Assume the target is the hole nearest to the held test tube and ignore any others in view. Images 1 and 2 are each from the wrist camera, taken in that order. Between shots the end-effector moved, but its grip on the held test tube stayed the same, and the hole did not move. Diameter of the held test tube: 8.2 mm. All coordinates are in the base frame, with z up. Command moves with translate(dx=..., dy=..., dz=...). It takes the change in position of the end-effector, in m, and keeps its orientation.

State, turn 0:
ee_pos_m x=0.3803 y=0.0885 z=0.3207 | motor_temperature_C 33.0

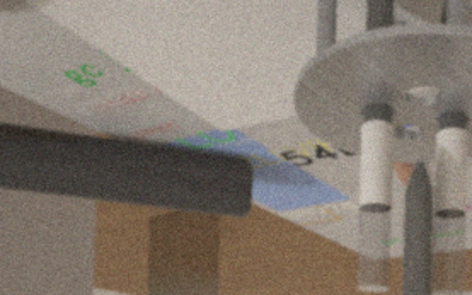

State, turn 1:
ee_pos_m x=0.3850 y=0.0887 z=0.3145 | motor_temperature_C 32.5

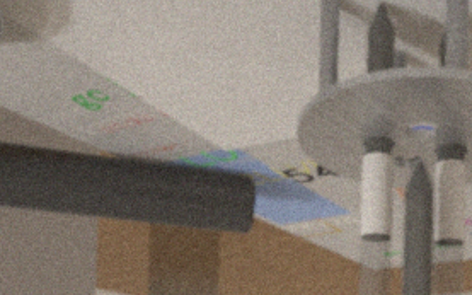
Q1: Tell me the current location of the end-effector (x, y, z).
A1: x=0.3850 y=0.0887 z=0.3145

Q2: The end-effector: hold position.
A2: translate(dx=0.0000, dy=0.0000, dz=0.0000)
